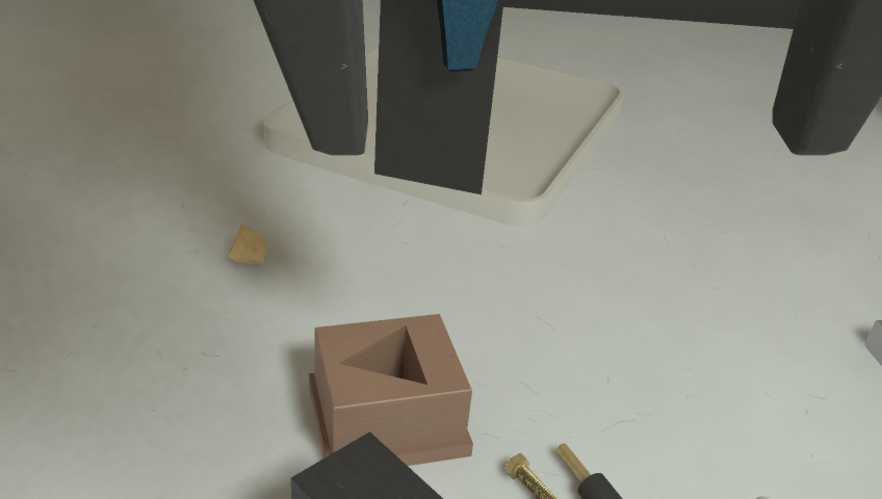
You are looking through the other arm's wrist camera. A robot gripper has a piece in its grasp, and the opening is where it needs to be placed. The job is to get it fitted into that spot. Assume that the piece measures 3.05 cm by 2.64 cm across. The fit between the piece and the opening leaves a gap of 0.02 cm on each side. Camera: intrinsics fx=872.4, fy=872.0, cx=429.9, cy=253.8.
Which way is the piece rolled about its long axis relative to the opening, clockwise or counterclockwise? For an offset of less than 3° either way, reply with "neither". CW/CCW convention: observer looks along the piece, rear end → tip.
neither
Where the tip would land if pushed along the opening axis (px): (419, 372)
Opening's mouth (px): (390, 357)
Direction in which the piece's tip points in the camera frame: [-0.07, 0.82, 0.56]
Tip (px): (435, 169)
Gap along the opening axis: 76.5 mm
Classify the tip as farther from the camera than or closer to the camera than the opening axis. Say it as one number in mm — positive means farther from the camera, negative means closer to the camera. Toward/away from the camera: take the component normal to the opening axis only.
-7.0
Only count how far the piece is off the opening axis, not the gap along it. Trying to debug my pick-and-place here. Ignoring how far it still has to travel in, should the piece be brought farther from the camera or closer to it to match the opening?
Farther
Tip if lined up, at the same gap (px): (401, 155)
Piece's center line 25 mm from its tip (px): (442, 87)
